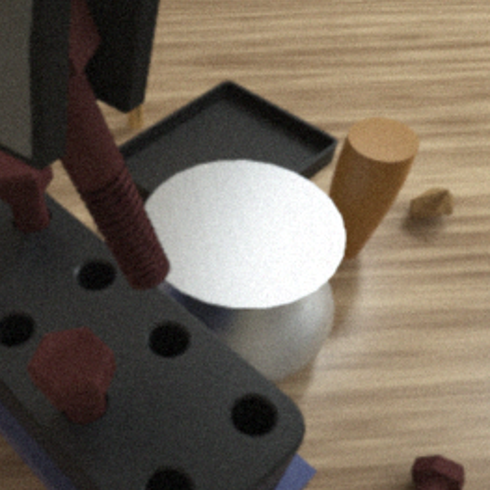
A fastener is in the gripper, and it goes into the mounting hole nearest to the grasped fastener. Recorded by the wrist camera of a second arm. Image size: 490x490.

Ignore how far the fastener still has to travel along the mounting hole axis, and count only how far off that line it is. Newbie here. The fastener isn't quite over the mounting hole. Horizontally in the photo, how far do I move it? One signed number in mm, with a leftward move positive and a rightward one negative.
-5 mm
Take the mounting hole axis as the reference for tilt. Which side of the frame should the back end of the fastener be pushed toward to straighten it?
Right
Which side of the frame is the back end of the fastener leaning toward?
Left
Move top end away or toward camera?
toward
